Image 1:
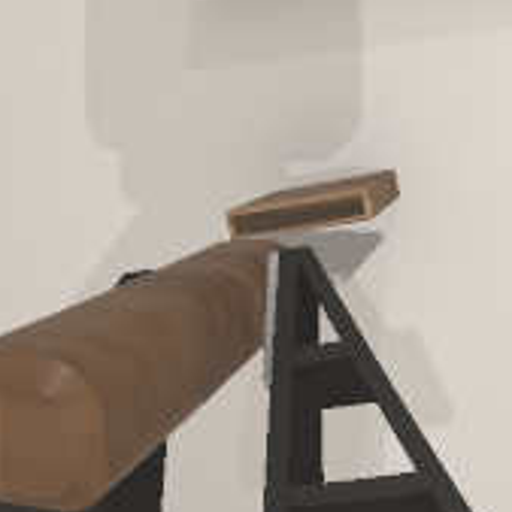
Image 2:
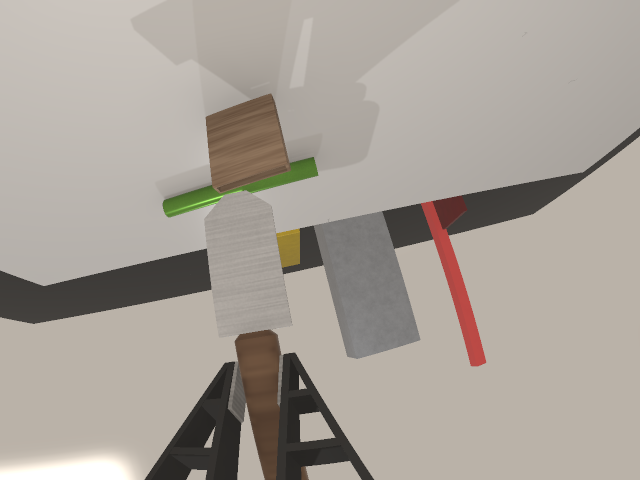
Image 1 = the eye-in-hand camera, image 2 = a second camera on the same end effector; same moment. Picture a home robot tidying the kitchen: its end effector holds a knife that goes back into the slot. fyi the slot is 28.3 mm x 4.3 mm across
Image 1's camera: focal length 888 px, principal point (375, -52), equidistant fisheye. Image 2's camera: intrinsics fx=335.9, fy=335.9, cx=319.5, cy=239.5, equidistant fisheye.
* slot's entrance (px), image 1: (296, 216)
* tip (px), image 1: (323, 233)
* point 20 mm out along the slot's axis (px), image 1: (268, 231)
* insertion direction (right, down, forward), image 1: [0.18, 0.15, 0.97]
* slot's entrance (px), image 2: (251, 179)
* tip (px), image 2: (235, 193)
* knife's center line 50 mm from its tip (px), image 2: (254, 328)
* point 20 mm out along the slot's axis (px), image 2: (260, 226)
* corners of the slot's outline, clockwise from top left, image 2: (216, 187), (285, 165), (287, 170), (220, 192)
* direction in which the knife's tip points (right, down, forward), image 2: [-0.19, -0.94, 0.27]
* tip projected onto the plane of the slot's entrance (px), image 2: (233, 179)
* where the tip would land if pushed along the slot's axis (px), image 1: (330, 228)
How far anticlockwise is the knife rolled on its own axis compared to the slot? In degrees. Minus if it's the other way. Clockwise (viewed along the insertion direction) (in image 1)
-8
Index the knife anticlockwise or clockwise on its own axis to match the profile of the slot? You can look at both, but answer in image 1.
anticlockwise
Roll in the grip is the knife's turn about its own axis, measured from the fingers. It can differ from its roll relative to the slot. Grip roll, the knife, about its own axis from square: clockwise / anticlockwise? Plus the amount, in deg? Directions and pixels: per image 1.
clockwise, 8 deg
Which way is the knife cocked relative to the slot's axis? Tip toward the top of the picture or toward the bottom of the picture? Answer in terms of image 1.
down
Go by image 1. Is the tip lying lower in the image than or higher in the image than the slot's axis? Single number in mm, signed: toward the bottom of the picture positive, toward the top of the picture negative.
2
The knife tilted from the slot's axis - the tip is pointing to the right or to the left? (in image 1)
left
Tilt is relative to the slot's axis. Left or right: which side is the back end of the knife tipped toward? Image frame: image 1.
Right
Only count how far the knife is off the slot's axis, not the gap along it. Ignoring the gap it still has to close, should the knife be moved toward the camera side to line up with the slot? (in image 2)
No
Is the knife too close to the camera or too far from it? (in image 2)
Too close
